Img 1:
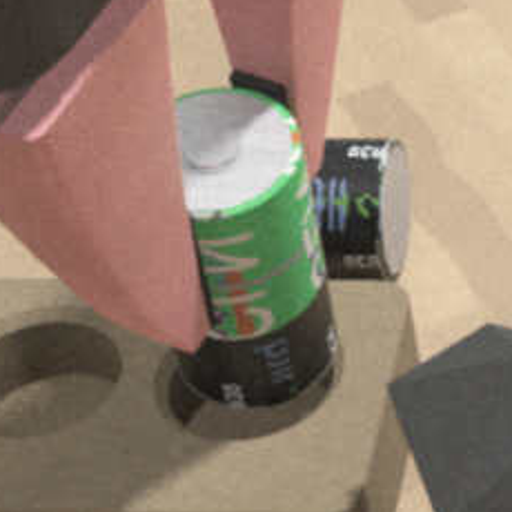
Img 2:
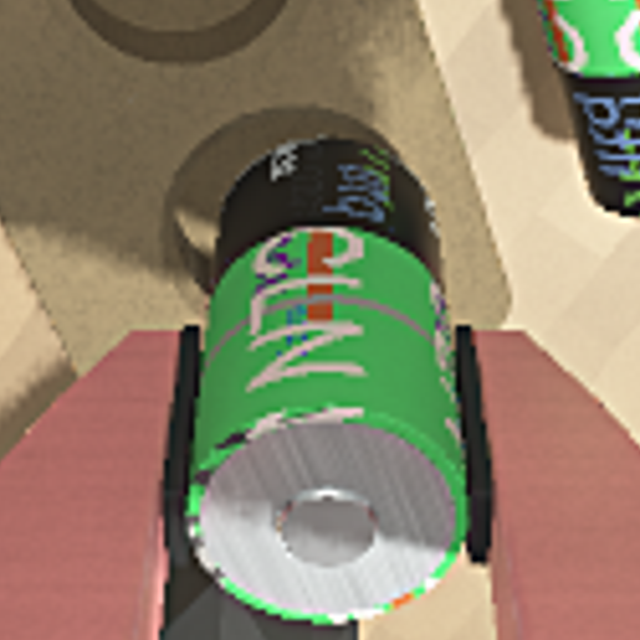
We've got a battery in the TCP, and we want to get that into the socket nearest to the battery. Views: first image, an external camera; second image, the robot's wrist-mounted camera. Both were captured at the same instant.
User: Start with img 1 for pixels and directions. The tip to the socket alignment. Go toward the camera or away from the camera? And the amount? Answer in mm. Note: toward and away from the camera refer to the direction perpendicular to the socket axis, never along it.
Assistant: toward, 3 mm
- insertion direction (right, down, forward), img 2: [-0.14, -0.46, 0.87]
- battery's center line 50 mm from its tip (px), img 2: [327, 522]
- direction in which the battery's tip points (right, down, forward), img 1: [-0.03, 0.66, 0.75]
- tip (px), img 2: [327, 234]
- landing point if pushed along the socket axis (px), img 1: [260, 355]
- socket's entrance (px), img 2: [291, 230]
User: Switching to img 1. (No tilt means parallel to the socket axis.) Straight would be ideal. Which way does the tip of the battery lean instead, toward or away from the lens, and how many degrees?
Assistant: Away from the lens, 10°
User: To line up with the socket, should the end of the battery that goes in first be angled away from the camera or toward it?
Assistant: toward
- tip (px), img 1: [258, 345]
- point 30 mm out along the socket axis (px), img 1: [216, 236]
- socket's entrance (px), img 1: [249, 372]
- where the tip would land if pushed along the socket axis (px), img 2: [324, 226]
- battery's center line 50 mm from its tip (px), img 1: [212, 150]
